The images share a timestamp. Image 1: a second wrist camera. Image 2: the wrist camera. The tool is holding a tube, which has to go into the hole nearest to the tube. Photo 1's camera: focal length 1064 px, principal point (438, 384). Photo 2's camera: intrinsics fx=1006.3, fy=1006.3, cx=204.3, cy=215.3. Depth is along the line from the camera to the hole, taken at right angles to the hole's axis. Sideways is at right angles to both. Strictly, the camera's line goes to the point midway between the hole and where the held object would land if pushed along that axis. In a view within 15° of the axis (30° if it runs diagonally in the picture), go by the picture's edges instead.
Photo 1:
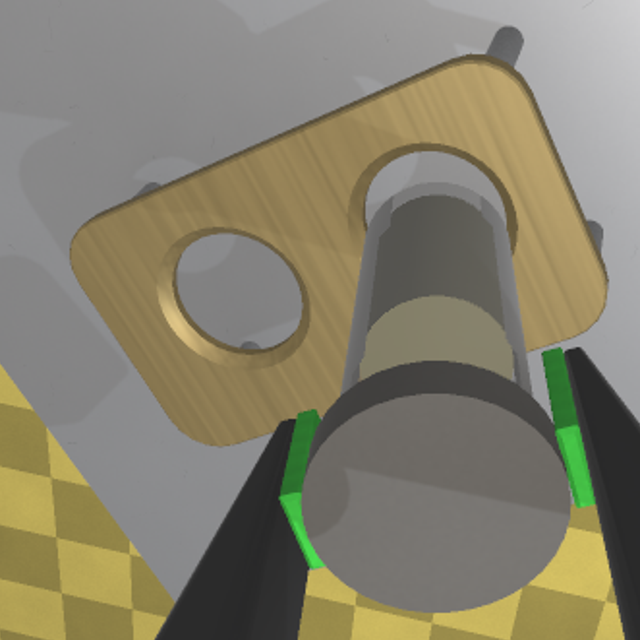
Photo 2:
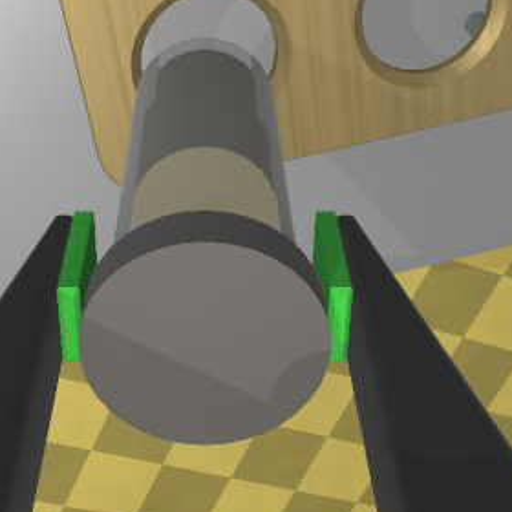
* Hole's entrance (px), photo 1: (431, 226)
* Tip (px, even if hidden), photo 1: (437, 249)
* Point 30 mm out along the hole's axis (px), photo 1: (390, 317)
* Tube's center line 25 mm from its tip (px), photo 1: (436, 327)
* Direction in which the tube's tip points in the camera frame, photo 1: [0.00, -0.50, 0.87]
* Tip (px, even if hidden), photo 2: (204, 100)
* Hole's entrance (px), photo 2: (212, 62)
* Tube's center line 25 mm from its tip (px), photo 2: (204, 175)
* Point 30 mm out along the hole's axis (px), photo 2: (252, 141)
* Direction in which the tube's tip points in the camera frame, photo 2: [0.00, -0.50, 0.87]
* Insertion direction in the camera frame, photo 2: [-0.18, -0.50, 0.85]
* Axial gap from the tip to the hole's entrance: 12.5 mm
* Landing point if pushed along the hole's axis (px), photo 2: (191, 70)
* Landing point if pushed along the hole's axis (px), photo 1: (451, 215)
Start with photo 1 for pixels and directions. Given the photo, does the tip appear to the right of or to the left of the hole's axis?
Right
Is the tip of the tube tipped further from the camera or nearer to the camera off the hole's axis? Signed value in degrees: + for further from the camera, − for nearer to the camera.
6
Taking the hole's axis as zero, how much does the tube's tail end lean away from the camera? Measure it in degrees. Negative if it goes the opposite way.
-6
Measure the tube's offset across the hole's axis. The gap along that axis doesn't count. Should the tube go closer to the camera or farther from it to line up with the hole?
Farther
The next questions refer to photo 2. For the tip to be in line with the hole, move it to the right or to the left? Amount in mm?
3.7 mm right
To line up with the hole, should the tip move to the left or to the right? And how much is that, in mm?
3.7 mm right
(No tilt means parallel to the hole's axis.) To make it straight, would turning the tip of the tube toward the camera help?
Yes
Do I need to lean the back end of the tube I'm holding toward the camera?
No.
